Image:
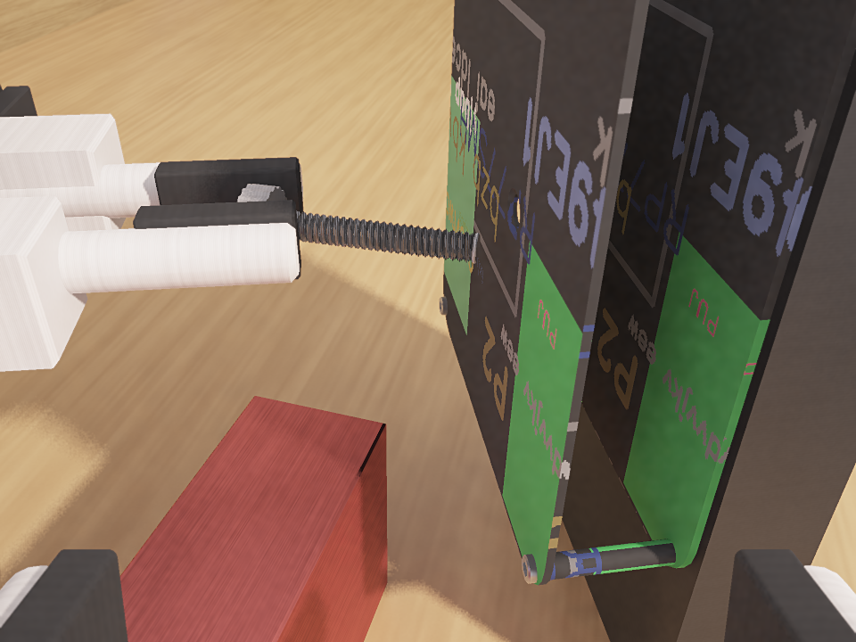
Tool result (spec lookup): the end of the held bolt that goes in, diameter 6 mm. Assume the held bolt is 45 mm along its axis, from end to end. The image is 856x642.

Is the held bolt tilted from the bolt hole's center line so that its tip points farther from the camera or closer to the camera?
Closer
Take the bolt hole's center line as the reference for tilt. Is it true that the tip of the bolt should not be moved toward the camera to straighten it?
Yes
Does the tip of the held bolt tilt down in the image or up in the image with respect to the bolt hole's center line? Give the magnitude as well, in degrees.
10° down
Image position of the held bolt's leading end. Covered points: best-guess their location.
[477, 248]
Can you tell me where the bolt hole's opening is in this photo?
[513, 211]
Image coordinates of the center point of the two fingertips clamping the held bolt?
[299, 215]
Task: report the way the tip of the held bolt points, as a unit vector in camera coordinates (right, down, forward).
[0.98, 0.13, -0.16]
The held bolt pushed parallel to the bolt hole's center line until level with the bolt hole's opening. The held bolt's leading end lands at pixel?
[515, 246]
